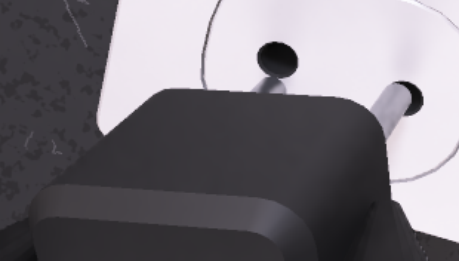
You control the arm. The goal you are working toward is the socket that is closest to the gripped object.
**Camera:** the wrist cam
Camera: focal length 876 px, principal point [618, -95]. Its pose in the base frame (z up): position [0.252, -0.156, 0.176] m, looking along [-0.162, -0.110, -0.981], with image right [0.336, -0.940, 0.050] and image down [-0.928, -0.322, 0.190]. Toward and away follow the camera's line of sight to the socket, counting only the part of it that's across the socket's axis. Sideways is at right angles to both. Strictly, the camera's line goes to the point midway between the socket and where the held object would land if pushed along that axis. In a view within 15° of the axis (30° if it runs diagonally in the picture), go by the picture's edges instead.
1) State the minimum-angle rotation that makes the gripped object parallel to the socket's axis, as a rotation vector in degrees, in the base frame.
[6, 2, 1]

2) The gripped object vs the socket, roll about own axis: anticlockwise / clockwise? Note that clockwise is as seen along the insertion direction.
Anticlockwise

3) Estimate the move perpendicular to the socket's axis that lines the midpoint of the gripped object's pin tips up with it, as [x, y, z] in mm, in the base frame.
[1.2, 0.0, 0.2]

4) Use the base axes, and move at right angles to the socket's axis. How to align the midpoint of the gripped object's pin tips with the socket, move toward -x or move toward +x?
+x

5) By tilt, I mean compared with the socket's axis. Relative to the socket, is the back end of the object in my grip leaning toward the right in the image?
No

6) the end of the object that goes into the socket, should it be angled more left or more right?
left

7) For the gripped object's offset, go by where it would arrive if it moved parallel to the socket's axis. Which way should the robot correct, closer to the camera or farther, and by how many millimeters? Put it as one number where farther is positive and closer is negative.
-1 mm

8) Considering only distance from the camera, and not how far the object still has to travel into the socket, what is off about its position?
It is too far from the camera
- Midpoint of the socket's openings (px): [340, 79]
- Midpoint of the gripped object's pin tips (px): [335, 91]
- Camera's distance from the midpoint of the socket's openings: 13.8 cm
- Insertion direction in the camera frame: [0.00, -0.33, 0.95]
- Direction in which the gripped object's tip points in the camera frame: [0.11, -0.32, 0.94]
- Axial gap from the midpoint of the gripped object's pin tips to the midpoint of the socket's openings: 1 mm
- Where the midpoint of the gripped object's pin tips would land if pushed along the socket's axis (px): [338, 86]
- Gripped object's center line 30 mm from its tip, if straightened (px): [255, 229]
